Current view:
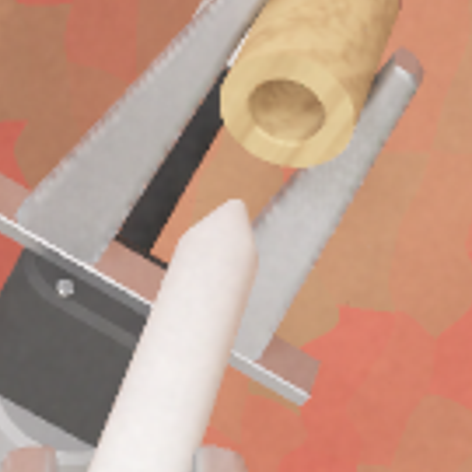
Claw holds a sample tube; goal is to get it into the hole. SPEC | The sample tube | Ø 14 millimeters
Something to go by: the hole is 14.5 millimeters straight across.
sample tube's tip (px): (236, 206)
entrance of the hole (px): (285, 113)
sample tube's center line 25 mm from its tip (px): (198, 310)
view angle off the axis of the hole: 42°
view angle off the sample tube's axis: 44°
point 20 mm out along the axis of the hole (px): (254, 185)
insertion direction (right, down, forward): [0.36, -0.78, 0.51]
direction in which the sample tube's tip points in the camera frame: [0.30, -0.77, 0.57]
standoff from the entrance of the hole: 27.3 mm
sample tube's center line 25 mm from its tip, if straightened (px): (188, 312)
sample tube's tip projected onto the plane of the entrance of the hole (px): (280, 106)
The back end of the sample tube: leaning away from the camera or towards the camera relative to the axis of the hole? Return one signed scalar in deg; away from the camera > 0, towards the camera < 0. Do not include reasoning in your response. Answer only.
-4
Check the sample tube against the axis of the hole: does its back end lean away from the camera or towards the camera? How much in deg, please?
4° towards
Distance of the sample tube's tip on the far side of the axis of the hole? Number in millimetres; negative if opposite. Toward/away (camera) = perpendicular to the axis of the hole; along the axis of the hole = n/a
-1.2
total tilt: 5°
